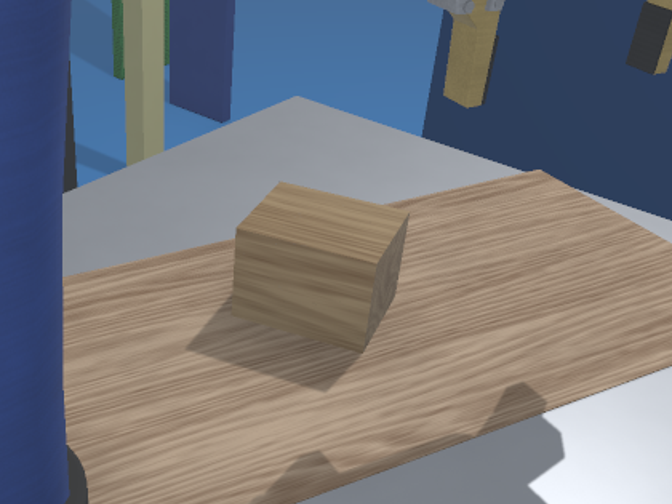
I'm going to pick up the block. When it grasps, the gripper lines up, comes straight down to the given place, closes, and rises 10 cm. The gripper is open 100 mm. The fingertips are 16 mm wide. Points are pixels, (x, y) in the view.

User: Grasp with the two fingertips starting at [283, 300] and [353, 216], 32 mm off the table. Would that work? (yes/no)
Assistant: yes
